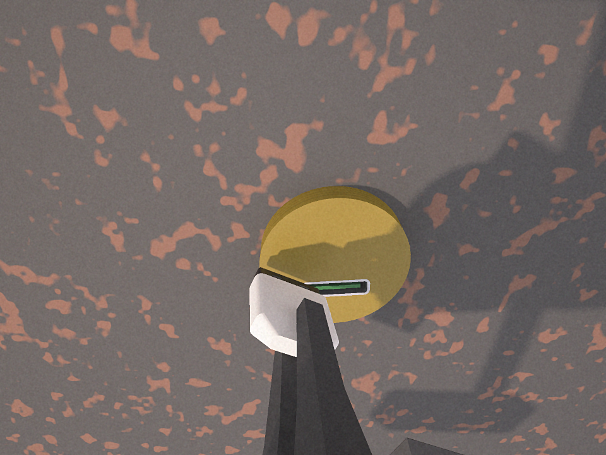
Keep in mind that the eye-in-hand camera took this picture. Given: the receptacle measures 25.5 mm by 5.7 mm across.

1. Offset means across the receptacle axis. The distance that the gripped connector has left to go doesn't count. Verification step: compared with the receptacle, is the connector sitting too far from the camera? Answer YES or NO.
NO
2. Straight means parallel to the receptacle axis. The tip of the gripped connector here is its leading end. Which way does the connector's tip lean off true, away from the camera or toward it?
Away
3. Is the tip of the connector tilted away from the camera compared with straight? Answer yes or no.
yes
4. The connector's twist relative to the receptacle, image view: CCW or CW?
CW
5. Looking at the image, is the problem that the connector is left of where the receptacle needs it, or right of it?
It's left of it.
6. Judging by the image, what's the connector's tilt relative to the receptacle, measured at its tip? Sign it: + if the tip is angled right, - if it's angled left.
-5°
